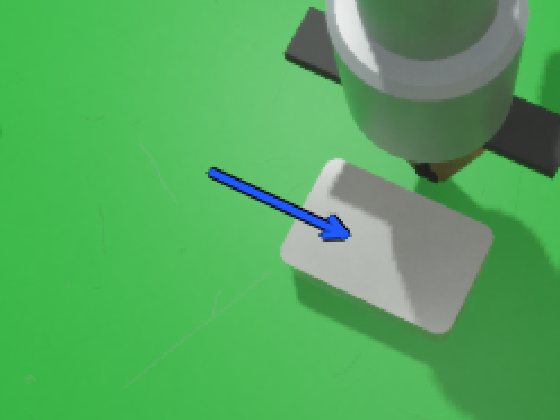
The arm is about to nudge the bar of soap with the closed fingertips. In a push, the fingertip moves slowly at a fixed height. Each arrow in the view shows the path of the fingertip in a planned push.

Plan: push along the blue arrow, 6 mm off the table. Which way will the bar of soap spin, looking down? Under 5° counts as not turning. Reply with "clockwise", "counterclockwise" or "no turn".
no turn
